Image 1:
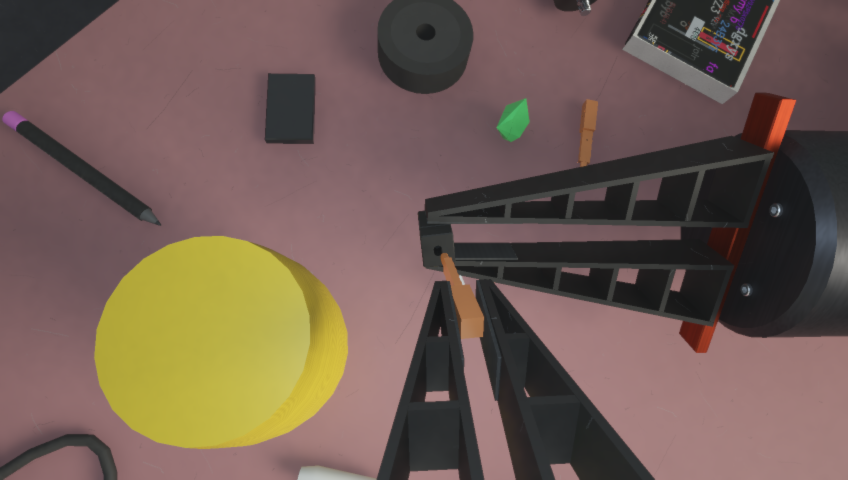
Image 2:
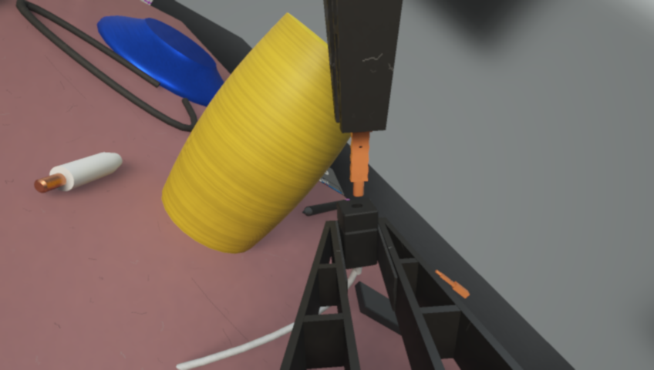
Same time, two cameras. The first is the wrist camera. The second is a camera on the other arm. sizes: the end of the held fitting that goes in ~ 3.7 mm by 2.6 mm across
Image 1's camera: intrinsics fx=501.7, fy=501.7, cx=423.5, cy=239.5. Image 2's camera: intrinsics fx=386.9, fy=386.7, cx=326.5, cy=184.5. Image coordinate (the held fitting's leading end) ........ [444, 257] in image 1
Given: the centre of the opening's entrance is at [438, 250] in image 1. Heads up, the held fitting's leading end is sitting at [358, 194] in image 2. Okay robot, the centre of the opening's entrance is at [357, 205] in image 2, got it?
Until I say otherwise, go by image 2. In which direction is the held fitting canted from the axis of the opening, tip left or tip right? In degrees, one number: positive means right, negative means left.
-2
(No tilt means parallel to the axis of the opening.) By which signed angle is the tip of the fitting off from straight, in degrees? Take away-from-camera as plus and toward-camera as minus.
+5°
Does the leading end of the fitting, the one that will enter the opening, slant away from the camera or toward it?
away
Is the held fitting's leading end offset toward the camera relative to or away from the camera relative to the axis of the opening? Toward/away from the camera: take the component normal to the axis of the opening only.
toward
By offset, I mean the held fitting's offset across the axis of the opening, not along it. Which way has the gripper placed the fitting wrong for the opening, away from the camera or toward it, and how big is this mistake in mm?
Toward the camera, 2 mm.
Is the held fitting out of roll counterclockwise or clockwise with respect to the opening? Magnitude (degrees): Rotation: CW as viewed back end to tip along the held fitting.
5° clockwise
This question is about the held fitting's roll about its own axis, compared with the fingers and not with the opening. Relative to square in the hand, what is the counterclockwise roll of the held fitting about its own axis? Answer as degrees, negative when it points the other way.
0
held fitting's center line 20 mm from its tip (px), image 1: [455, 286]
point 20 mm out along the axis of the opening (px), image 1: [442, 279]
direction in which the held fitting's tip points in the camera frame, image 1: [-0.14, -0.42, 0.89]
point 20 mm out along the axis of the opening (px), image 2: [356, 154]
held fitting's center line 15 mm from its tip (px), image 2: [359, 156]
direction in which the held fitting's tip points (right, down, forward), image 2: [0.01, 0.87, 0.49]
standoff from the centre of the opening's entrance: 5 mm
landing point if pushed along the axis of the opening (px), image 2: [358, 207]
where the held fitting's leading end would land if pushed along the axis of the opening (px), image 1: [442, 250]
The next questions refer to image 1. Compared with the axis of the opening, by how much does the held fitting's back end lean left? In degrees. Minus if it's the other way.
-5
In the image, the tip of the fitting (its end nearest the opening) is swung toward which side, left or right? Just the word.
left
